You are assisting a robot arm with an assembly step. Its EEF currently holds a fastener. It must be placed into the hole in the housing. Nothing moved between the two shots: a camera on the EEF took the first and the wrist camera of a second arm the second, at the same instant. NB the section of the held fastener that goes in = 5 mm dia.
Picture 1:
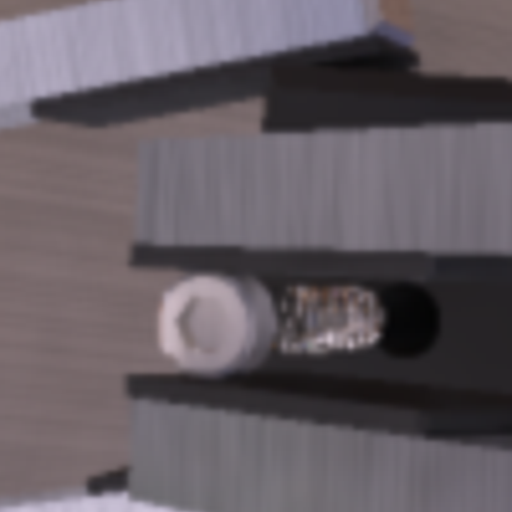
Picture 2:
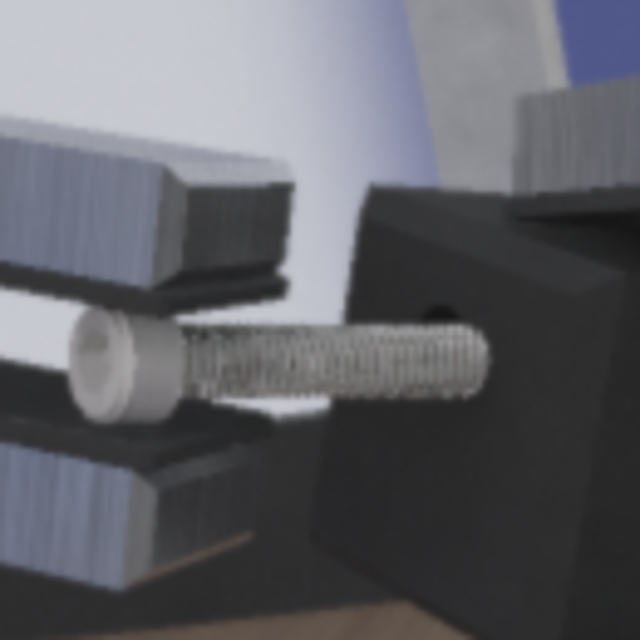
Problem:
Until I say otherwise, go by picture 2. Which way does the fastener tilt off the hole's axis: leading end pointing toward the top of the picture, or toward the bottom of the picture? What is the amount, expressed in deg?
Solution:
0 degrees
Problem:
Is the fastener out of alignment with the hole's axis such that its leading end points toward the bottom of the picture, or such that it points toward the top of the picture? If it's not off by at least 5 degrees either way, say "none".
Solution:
none
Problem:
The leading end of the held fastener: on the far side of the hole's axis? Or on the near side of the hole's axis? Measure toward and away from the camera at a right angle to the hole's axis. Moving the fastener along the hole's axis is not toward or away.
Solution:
near side
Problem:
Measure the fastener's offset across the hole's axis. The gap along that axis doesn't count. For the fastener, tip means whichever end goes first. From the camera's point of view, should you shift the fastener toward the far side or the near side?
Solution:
The far side
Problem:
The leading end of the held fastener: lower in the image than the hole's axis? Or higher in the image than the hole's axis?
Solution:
lower
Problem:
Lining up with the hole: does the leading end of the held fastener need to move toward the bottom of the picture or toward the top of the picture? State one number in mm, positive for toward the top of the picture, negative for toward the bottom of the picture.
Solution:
0.9
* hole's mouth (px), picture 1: (404, 320)
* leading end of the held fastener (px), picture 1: (355, 317)
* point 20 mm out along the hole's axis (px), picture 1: (311, 325)
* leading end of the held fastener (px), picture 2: (468, 360)
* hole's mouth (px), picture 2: (440, 348)
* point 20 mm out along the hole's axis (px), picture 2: (201, 347)
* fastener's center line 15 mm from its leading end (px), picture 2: (291, 361)
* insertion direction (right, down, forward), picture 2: [0.72, -0.01, 0.69]
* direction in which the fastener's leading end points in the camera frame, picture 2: [0.72, -0.01, 0.69]
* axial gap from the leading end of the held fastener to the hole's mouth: 0.6 mm
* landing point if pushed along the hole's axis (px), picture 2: (475, 360)
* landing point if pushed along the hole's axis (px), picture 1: (358, 317)
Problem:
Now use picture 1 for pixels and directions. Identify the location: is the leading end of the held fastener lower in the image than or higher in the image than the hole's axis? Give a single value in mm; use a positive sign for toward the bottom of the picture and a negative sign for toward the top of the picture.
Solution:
-0.4
